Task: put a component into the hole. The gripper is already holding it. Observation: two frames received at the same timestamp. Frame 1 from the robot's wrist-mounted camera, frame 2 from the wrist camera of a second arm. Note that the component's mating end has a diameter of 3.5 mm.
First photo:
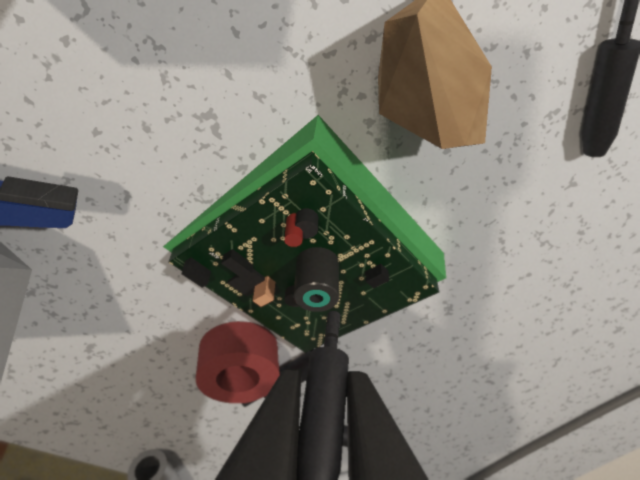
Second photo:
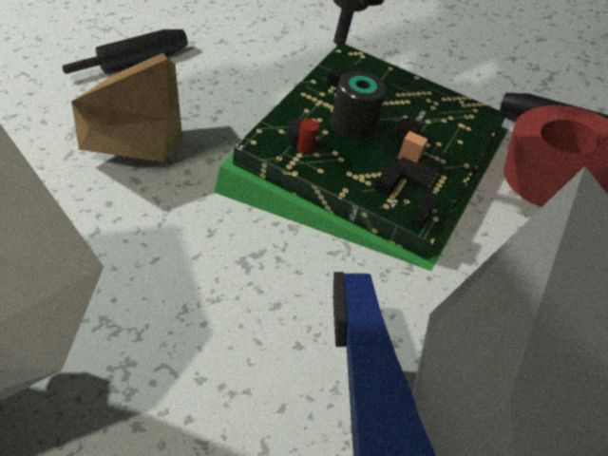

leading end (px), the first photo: (334, 313)
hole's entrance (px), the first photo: (316, 298)
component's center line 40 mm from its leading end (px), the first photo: (317, 464)
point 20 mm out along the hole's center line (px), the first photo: (314, 356)
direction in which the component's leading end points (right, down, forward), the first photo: [0.11, -0.68, 0.72]
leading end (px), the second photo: (339, 43)
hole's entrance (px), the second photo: (363, 84)
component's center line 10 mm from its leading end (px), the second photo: (347, 12)
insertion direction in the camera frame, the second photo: [-0.15, 0.66, 0.73]
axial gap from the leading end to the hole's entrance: 11 mm
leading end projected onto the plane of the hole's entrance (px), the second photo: (331, 76)
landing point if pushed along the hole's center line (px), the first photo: (333, 282)
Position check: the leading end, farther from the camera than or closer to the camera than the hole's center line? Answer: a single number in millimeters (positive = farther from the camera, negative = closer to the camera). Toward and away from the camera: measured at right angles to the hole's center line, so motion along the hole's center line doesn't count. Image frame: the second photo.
0
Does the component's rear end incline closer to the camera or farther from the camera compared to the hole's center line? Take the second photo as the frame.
closer
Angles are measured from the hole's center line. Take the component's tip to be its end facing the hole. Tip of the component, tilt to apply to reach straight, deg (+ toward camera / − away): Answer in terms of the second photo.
5°
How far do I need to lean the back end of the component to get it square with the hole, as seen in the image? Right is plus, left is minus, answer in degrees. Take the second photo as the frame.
-2°
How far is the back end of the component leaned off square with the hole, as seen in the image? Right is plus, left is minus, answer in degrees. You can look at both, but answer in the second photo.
2°
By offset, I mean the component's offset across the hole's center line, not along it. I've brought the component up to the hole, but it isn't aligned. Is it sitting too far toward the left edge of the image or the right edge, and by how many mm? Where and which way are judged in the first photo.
The right edge, 5 mm
